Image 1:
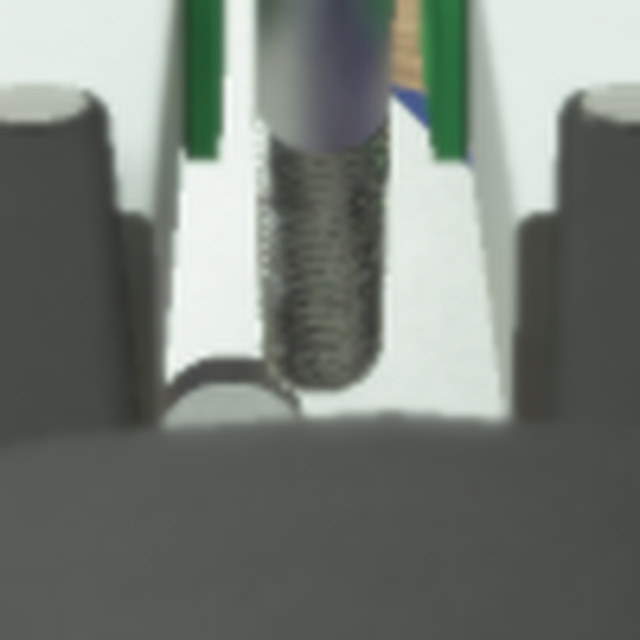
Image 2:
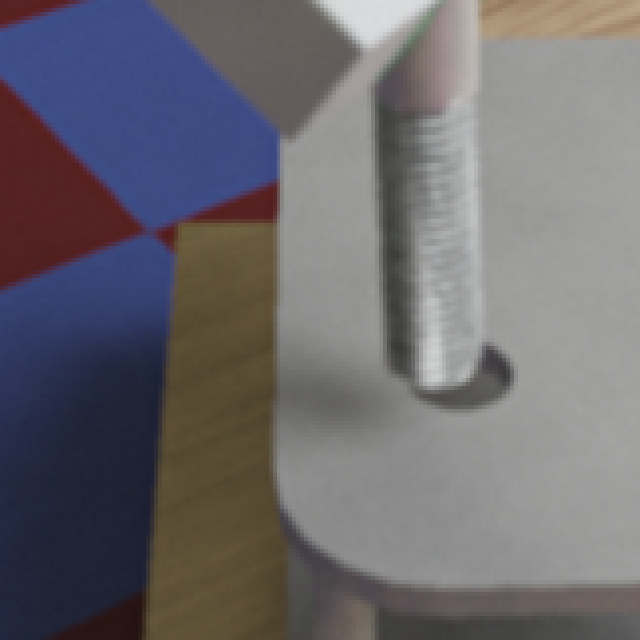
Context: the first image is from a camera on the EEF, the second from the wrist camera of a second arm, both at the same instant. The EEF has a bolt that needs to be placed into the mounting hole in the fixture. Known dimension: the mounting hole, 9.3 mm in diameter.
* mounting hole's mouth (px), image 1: (229, 415)
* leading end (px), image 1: (320, 343)
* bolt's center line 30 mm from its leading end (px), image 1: (323, 60)
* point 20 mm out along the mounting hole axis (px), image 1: (224, 233)
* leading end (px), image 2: (432, 358)
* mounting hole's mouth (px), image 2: (458, 373)
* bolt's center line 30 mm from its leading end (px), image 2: (424, 43)
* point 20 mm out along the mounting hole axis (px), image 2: (464, 186)
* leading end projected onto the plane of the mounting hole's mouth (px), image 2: (431, 416)
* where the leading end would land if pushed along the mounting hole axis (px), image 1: (319, 399)
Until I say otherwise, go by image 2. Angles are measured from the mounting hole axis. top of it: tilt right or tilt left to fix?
right
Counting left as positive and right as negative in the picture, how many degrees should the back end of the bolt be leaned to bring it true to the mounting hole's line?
-2°
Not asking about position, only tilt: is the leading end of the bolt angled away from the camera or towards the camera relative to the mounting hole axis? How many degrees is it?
towards, 1 degree
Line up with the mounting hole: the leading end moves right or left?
right
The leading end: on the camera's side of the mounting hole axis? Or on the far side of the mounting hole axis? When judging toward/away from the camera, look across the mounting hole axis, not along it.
camera's side
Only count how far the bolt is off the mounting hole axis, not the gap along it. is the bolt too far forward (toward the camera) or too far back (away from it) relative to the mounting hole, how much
too far forward, 5.4 mm
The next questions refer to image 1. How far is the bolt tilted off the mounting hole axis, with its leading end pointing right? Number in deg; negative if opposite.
0
